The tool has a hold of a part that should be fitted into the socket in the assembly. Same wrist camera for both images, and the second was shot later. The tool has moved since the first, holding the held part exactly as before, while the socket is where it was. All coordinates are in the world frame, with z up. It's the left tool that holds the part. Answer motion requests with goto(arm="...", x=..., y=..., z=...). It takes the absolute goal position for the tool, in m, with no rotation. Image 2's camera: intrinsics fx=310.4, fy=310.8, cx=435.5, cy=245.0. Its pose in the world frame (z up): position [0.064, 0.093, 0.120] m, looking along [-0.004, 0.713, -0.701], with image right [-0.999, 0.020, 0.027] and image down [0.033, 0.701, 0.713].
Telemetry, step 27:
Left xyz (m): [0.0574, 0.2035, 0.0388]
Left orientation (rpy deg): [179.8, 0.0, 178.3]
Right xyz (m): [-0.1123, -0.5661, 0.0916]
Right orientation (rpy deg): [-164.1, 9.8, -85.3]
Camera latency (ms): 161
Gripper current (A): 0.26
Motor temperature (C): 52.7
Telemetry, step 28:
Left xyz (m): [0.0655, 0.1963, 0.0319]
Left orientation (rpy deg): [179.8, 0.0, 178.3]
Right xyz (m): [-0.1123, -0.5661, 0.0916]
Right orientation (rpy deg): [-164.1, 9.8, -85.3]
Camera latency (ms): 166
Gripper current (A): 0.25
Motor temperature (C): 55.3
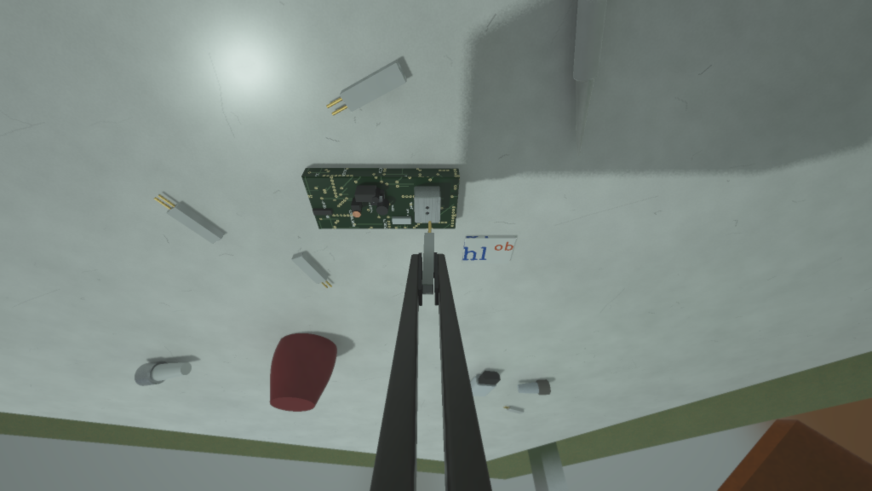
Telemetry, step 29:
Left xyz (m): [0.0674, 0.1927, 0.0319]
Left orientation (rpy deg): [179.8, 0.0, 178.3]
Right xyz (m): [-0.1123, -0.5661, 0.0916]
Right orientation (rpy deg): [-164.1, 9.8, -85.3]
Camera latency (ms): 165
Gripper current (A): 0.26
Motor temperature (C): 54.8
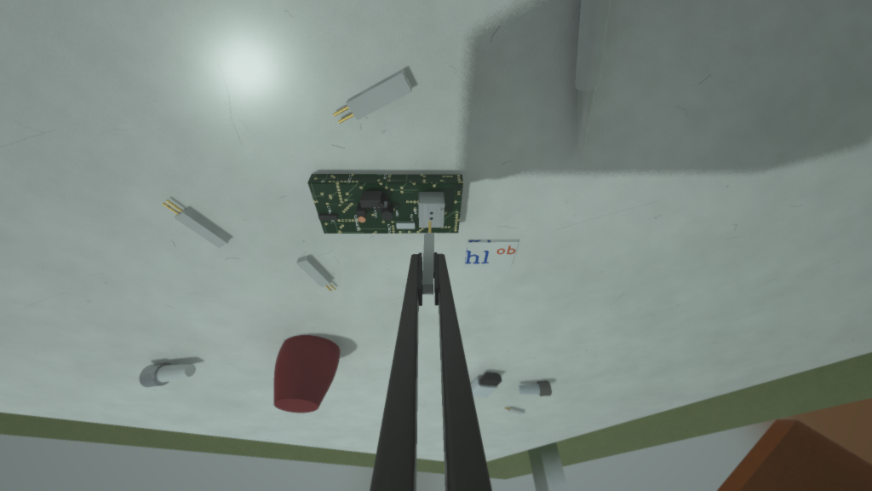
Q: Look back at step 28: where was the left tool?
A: [0.0655, 0.1963, 0.0319]
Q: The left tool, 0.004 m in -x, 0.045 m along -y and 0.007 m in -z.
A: goto(arm="left", x=0.0634, y=0.1477, z=0.0249)
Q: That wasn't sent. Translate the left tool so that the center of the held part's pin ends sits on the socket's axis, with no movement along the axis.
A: goto(arm="left", x=0.0666, y=0.1966, z=0.0319)
